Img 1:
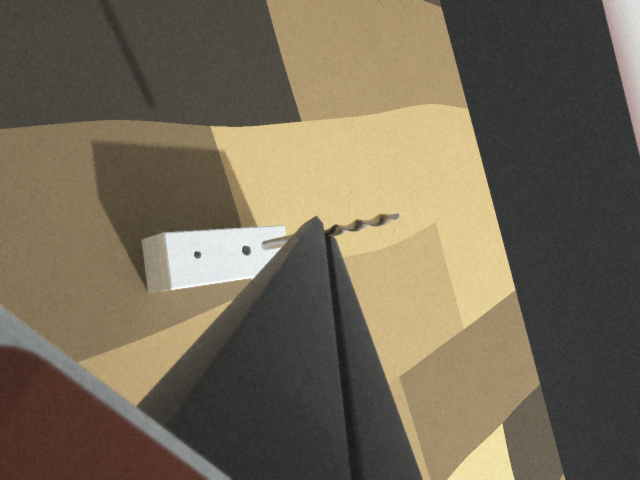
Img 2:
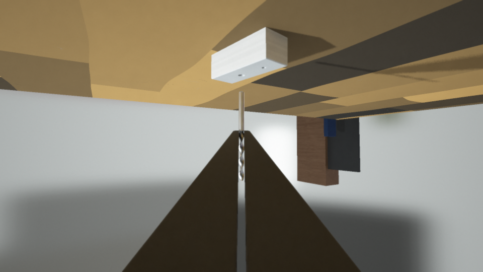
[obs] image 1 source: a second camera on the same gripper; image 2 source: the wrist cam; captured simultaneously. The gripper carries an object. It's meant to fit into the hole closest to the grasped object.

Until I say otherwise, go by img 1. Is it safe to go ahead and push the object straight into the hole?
Yes. It's lined up and straight, so slide it straight in.
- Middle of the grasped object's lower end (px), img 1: (264, 245)
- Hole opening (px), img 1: (246, 249)
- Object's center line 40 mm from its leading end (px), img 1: (364, 223)
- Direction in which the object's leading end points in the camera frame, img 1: [-0.68, 0.15, 0.72]
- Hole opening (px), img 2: (241, 75)
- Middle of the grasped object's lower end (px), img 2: (241, 91)
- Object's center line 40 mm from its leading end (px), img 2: (241, 163)
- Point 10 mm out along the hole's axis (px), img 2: (241, 93)
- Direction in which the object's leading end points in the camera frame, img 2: [0.00, -1.00, 0.05]
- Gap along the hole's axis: 9 mm
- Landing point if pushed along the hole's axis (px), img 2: (241, 75)
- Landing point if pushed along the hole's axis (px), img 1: (246, 249)
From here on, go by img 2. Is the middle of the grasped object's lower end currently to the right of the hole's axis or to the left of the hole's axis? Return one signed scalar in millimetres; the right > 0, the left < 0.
0
